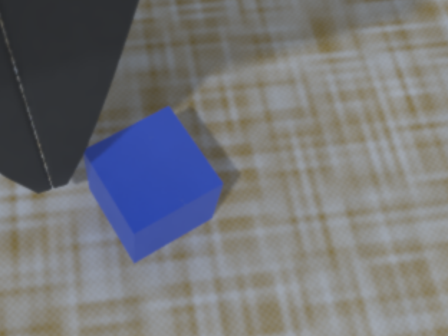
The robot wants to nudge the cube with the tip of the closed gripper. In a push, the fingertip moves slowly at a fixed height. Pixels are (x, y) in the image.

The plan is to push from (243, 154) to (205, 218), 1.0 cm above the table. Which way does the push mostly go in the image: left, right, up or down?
down

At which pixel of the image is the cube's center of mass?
(151, 186)

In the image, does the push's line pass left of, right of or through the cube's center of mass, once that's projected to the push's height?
Right of it

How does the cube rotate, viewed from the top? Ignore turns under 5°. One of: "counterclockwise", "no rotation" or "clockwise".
clockwise
